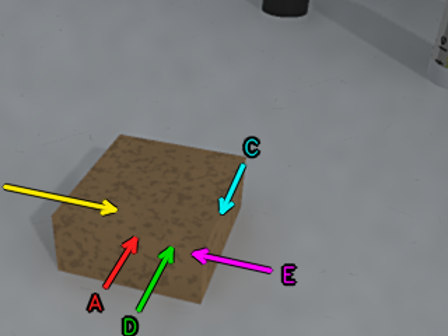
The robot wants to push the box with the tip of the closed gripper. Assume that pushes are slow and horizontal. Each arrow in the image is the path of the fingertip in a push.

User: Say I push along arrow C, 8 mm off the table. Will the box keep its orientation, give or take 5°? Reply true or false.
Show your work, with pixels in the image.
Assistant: The push goes from (243, 165) to (222, 211).
In the image, it goes mostly down.
The center of mass is at (156, 211). Projected to the push's height, it's at (156, 223).
The push's line passes right of the center of mass.
Pushing down, right of the center of mass, turns it clockwise.
Answer: false
